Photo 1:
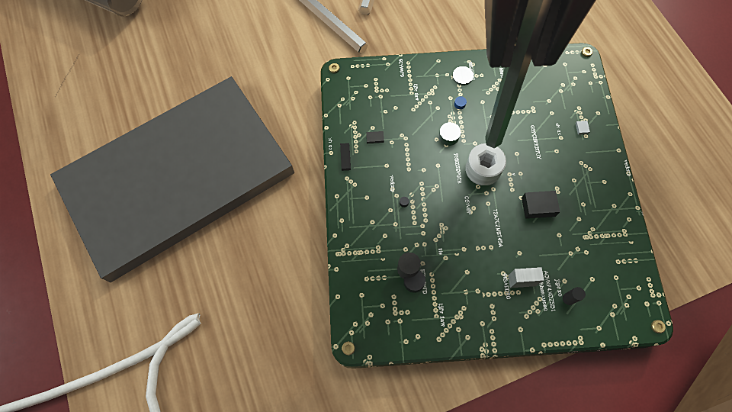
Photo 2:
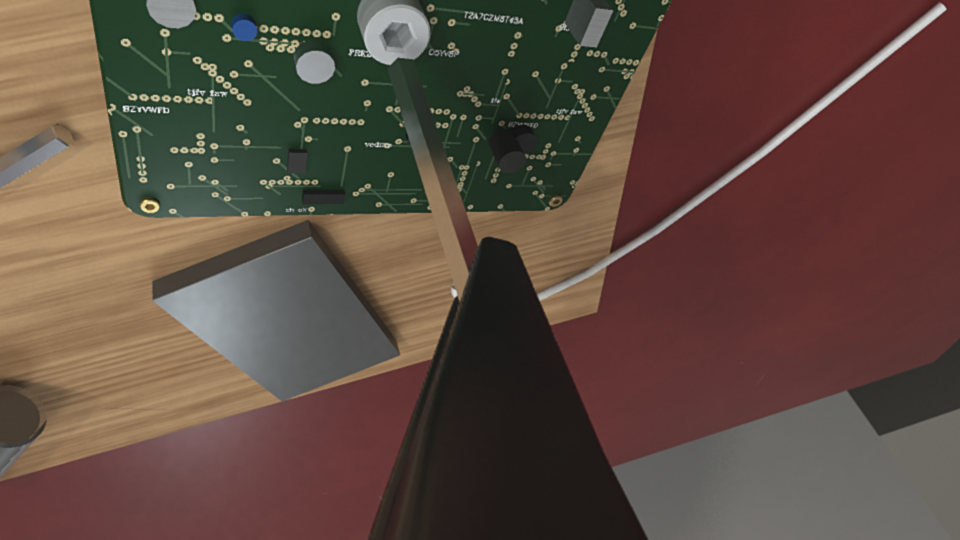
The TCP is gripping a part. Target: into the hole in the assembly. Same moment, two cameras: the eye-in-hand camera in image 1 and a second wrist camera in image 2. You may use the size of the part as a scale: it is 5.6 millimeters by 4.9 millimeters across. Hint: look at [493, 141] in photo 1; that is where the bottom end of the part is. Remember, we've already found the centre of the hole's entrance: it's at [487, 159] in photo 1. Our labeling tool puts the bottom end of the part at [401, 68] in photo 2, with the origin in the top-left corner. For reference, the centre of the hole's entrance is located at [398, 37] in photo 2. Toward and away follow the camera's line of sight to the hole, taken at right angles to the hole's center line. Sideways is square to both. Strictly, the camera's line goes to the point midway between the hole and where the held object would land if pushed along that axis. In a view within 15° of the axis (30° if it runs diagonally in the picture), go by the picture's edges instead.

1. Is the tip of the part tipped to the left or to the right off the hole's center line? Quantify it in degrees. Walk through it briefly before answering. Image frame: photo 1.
Tip at [493, 141]
50 mm back along its center line: [524, 40]
If it were straight, that would be at [538, 39]
The difference has a component of 12.2 px to the left
At about 4.36 px/mm, that's 12.2 / 4.36 = 2.8 mm
Its back end leans asin(2.8 / 50) = 3° that way, so its tip points to the right
=> right, 3 degrees

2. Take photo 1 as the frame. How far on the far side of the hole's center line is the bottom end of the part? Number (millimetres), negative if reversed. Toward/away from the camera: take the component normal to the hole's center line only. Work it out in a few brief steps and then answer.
Photo 1: tip at [493, 141], hole at [487, 159]
Photo 2: tip at [401, 68], hole at [398, 37]
Let g be the gap along the axis, d the offset away from photo 1's camera, and s the offset to the right in photo 1
s ≈ -0.9 mm
In photo 1 it looks 6.0 mm out along the axis: 0.47 g + 0.88 d = 6.0
In photo 2 it looks 5.1 mm out along the axis: 0.56 g - 0.72 d - 0.41 s = 5.1
Solving: g = 10.2 mm, d = 1.4 mm
=> 1.4

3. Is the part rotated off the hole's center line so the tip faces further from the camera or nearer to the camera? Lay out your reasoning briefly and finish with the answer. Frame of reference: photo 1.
Tip at [493, 141]
50 mm back along its center line: [524, 40]
If it were straight, that would be at [538, 39]
The difference has a component of 5.3 px nearer to the camera
At about 3.52 px/mm, that's 5.3 / 3.52 = 1.5 mm
Its back end leans asin(1.5 / 50) = 2° that way, so its tip points further from the camera
=> further
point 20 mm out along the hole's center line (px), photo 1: [501, 130]
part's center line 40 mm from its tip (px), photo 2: [459, 243]
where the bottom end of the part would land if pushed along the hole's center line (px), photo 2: [389, 36]
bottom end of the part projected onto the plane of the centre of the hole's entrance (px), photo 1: [486, 155]

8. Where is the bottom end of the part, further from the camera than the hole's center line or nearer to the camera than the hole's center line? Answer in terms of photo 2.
nearer

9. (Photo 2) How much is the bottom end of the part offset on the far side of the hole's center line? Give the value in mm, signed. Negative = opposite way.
-0.7
